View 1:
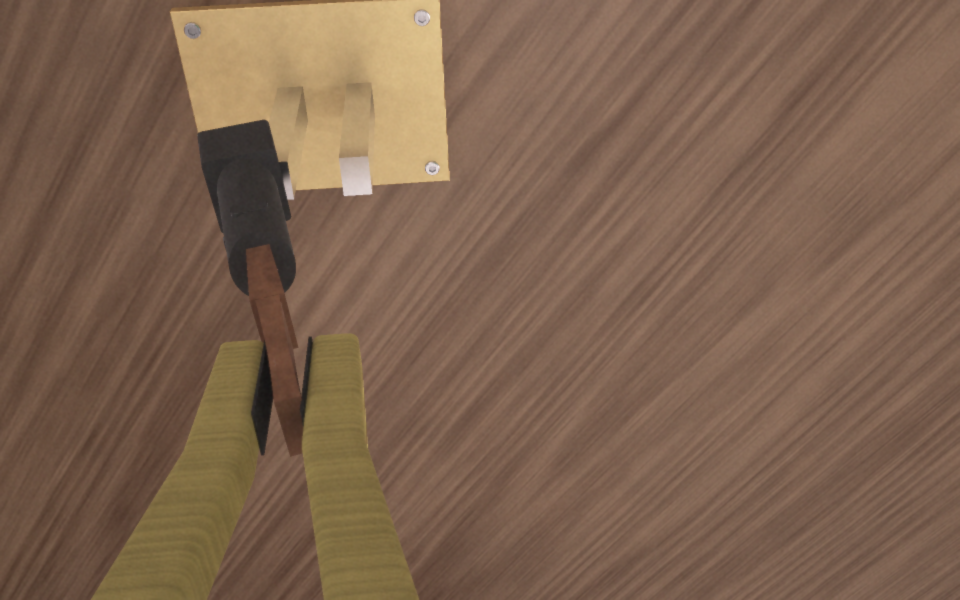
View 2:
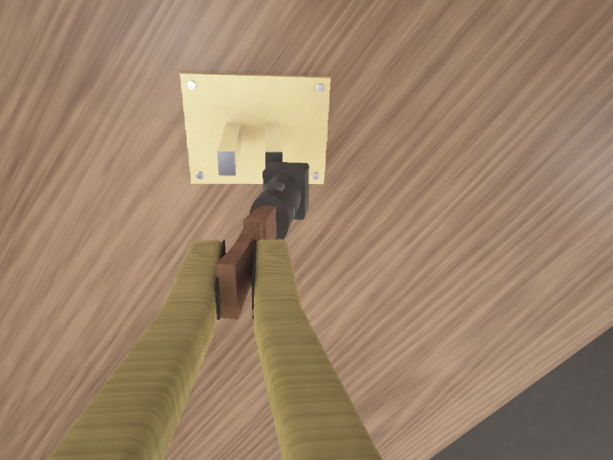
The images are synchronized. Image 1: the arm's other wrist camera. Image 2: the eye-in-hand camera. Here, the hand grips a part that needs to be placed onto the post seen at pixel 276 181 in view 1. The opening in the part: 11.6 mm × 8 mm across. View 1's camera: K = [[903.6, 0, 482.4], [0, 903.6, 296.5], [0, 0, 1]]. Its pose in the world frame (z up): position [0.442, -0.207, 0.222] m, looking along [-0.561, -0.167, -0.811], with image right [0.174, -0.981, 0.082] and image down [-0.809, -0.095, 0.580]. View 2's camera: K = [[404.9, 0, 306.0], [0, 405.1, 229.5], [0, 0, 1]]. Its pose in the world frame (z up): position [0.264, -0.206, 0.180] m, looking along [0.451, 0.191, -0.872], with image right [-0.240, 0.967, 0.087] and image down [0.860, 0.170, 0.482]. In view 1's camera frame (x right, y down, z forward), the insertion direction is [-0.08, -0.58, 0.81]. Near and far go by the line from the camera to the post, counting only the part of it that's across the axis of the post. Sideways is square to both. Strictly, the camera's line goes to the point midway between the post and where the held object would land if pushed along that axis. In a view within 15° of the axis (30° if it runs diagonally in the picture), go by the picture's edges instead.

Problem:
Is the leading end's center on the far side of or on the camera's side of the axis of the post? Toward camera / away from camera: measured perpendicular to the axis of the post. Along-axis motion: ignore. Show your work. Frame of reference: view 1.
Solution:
View 1: leading end at (241,161), post at (276,181)
View 2: leading end at (289,185), post at (274,164)
Let g be the gap along the axis, d the offset away from view 1's camera, and s the offset to the right in view 1
s ≈ -9.6 mm
In view 1 it looks -3.0 mm out along the axis: 0.49 g + 0.87 d + 0.04 s = -3.0
In view 2 it looks 9.8 mm out along the axis: 0.34 g - 0.85 d - 0.4 s = 9.8
Solving: g = 4.2 mm, d = -5.3 mm
Final answer: camera's side

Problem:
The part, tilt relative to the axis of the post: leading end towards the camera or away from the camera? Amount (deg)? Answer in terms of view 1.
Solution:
towards, 1 degree
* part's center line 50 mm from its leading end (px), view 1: (266,283)
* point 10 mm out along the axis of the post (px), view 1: (272,200)
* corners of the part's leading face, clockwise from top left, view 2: (269,161), (309,162), (308,208), (271,206)
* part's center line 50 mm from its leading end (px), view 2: (265,227)
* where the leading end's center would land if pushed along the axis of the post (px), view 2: (289,181)
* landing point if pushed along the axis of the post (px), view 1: (243,153)

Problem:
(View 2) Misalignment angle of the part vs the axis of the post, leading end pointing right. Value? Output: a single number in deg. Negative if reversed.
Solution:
+12

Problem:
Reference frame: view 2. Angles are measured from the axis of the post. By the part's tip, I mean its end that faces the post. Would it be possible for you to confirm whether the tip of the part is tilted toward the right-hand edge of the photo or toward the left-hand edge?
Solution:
It is tilted toward the right-hand edge.
